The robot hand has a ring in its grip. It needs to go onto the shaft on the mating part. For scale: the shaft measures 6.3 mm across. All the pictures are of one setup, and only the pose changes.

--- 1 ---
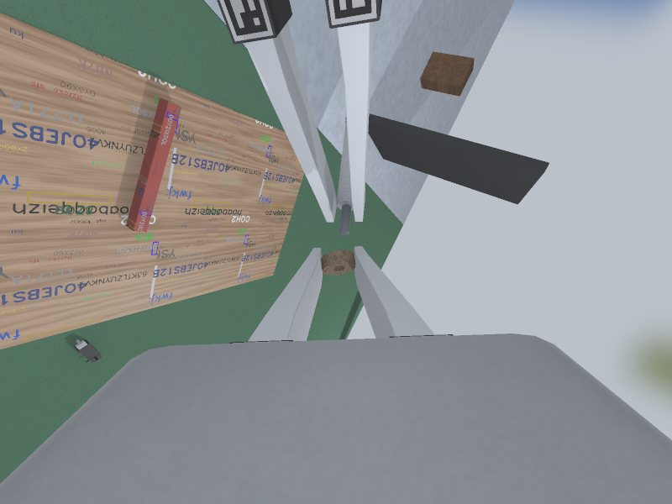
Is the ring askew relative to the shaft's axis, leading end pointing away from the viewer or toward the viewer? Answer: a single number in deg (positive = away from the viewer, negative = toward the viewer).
1.5
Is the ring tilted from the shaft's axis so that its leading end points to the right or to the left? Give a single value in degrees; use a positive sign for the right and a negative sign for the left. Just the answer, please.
-15.3
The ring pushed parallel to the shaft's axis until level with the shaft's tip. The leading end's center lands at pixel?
(339, 232)
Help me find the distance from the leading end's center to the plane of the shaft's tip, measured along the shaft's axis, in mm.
16.7

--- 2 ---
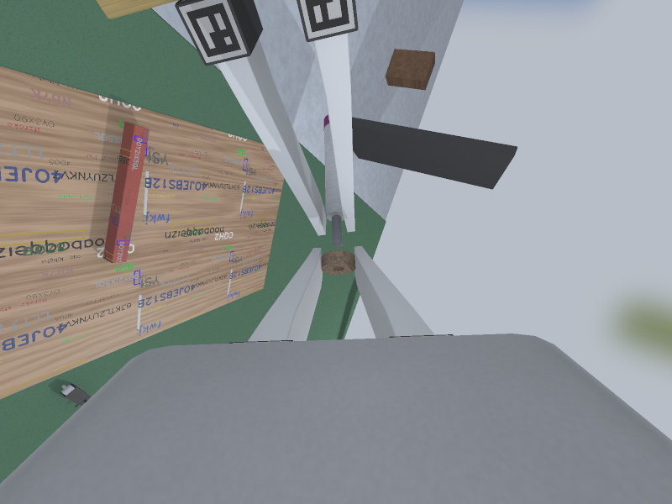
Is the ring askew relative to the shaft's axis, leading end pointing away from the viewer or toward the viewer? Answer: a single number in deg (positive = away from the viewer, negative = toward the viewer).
0.0
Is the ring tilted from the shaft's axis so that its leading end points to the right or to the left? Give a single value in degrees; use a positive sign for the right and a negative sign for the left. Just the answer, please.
0.0
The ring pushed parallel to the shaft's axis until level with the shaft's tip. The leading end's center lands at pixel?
(337, 246)
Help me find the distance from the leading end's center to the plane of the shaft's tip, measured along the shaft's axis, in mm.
7.5

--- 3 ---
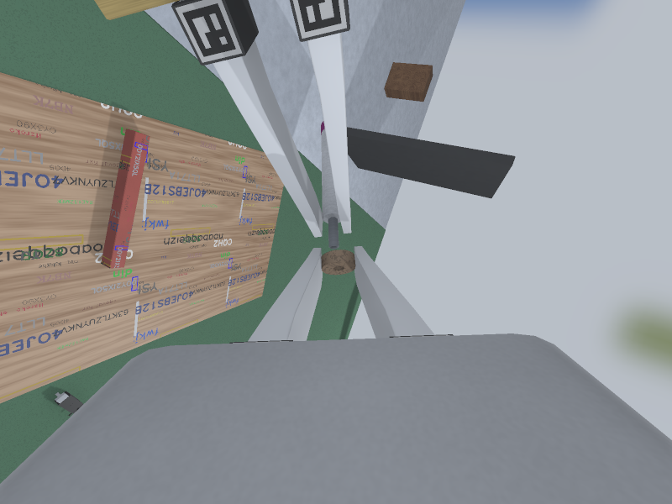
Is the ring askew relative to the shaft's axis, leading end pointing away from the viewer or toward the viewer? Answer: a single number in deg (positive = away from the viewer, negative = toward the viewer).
-0.2
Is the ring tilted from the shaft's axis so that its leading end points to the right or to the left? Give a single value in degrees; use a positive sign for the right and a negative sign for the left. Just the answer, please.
-2.8
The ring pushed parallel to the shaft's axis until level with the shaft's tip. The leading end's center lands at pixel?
(337, 247)
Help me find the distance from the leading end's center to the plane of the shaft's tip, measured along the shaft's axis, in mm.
6.5

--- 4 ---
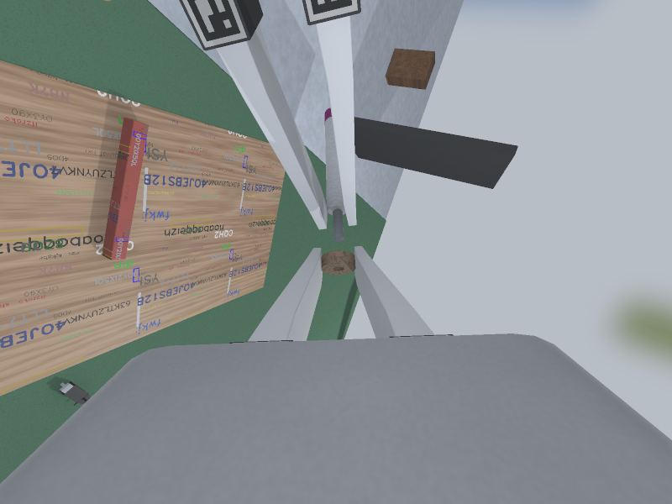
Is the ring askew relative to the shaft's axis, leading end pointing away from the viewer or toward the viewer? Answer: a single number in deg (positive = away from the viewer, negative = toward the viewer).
0.0
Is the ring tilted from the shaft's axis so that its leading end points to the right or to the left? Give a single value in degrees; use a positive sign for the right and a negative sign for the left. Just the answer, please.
0.0
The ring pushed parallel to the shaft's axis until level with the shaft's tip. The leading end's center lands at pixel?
(337, 242)
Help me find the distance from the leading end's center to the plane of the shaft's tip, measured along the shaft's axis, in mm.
9.8

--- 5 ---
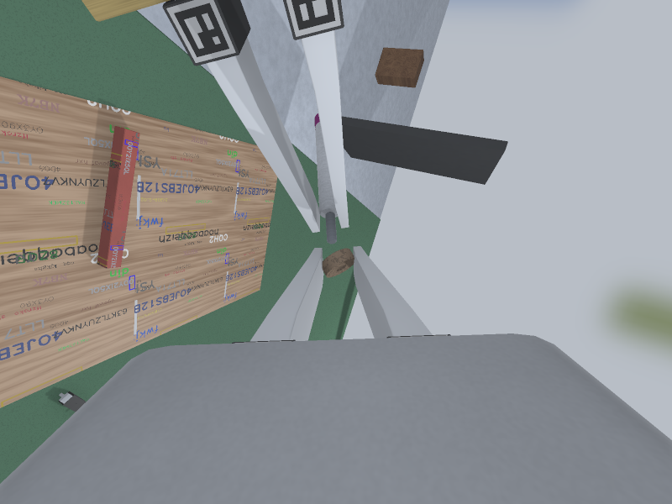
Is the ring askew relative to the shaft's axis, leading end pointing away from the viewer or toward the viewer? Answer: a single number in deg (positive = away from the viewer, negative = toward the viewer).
-3.1
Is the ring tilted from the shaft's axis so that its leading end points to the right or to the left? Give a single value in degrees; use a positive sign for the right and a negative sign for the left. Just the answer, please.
-25.2
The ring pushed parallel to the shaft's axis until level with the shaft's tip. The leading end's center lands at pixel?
(334, 241)
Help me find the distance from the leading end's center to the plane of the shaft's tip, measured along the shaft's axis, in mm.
10.8

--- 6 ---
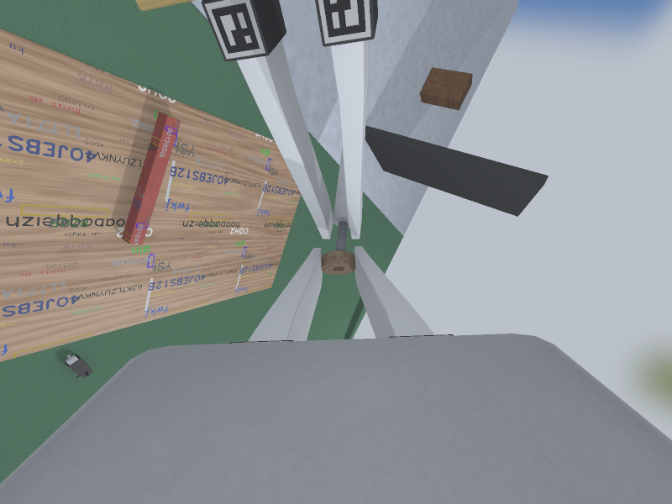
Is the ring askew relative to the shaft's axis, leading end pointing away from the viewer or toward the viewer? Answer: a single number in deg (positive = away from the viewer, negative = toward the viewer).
-1.4
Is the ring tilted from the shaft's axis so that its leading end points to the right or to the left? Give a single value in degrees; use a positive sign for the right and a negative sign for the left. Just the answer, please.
-7.6
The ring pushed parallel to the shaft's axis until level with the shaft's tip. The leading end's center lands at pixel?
(338, 250)
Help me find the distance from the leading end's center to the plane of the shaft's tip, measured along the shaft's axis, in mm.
4.3

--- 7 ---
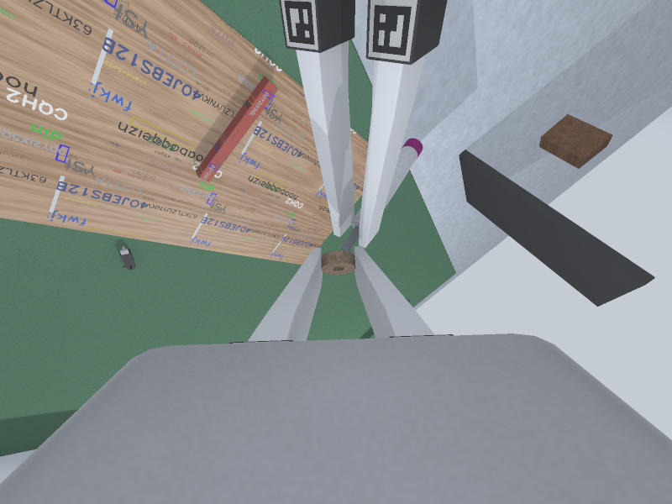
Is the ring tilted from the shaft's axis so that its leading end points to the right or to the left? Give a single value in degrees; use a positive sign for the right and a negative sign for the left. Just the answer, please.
-32.6
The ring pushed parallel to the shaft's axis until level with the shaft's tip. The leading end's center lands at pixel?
(343, 248)
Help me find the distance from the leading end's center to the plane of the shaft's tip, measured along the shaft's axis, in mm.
7.0
